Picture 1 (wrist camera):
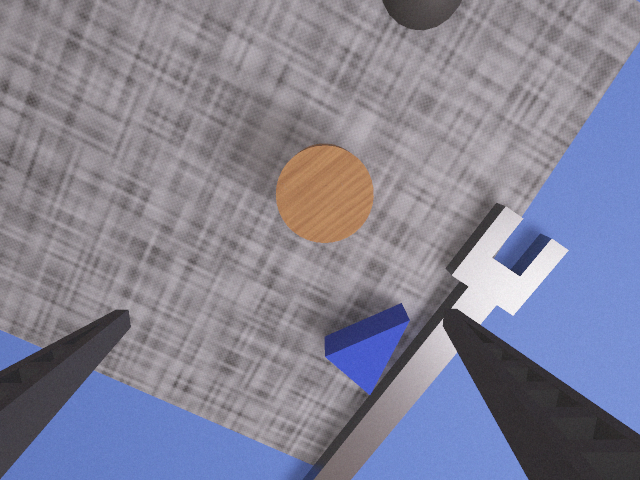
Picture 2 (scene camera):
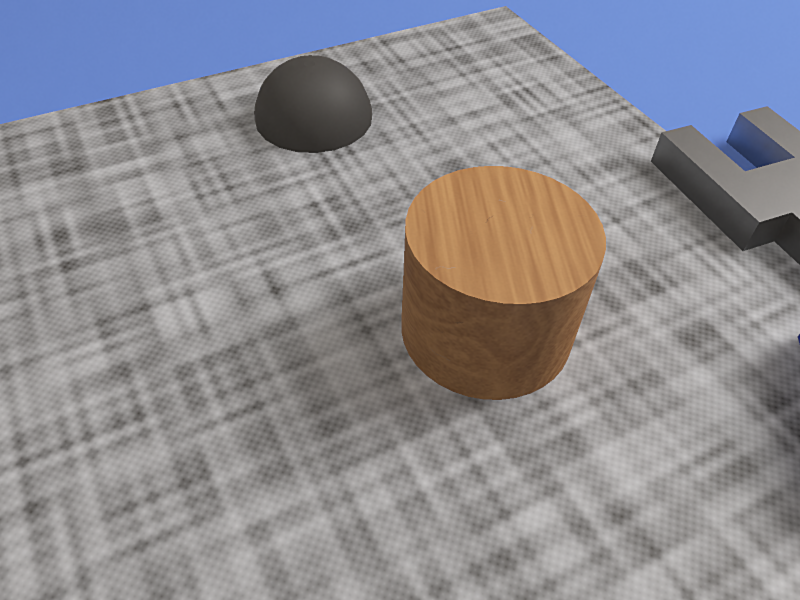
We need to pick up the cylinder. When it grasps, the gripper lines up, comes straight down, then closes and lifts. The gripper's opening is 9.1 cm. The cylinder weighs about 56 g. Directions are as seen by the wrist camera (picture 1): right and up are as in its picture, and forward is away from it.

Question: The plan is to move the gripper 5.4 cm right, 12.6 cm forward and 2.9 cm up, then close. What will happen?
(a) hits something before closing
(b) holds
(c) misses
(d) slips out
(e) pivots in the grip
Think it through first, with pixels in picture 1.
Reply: Open fingertips: [318, 230] and [469, 229]
Their height above the table: 2.3 cm
Way in: a finger hits the cylinder at [311, 233].
Answer: a
